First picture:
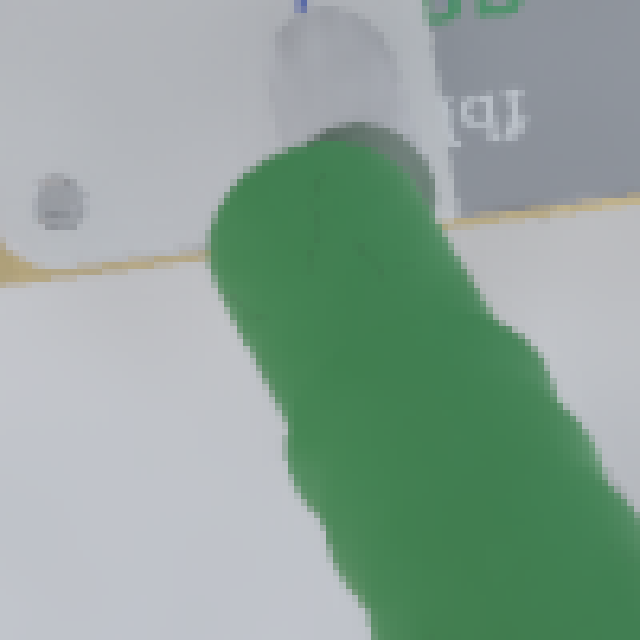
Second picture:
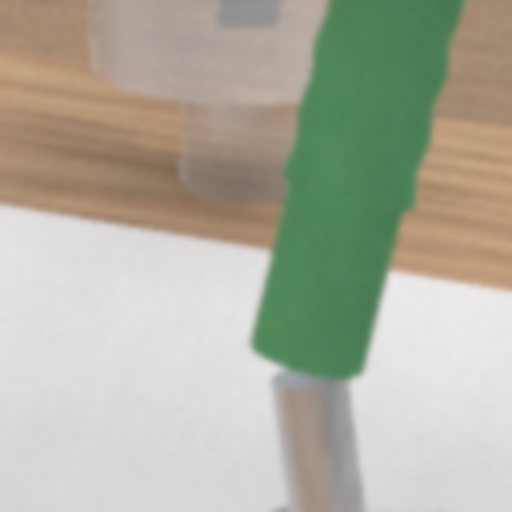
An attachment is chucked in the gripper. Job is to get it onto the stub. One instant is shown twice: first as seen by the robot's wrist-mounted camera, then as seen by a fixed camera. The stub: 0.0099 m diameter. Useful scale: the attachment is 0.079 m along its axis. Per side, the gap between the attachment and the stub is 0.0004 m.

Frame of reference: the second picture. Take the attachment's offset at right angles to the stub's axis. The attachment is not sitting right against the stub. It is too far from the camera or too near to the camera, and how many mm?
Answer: Too near to the camera, by 3.7 mm.
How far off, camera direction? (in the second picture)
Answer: 3.7 mm too close to the camera.
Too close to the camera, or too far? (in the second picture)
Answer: Too close.
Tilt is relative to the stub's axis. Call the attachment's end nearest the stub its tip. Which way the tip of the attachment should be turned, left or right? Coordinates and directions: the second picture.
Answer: It should be turned to the right.
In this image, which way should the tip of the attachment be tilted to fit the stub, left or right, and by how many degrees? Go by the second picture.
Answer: Right, 21 degrees
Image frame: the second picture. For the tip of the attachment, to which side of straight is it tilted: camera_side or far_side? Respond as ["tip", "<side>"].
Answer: ["tip", "camera_side"]
